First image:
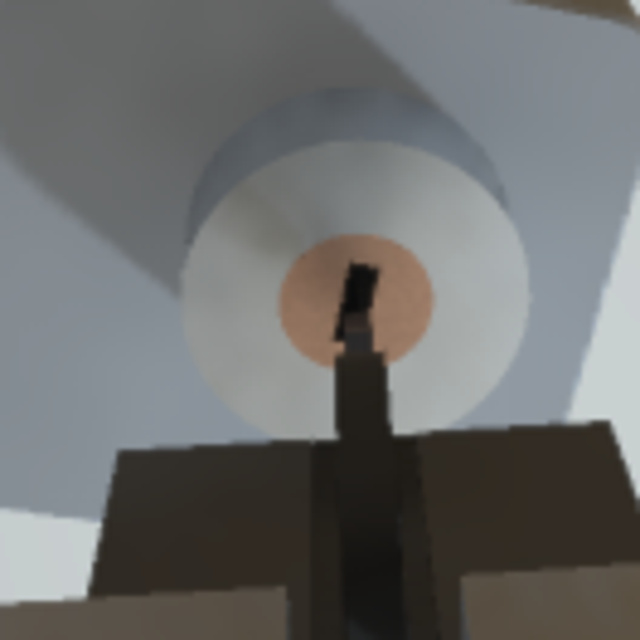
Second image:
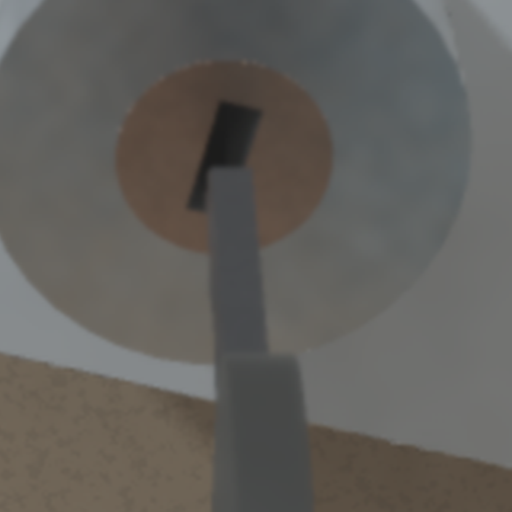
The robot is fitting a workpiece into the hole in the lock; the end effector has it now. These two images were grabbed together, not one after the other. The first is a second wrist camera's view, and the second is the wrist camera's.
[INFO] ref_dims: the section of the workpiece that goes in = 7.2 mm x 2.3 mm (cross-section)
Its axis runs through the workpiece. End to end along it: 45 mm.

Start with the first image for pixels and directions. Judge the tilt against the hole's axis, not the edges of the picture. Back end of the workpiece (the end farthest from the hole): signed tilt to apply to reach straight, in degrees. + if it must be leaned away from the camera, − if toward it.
6°
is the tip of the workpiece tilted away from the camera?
yes
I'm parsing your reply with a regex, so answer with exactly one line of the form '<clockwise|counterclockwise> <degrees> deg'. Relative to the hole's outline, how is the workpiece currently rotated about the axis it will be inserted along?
counterclockwise 14 deg
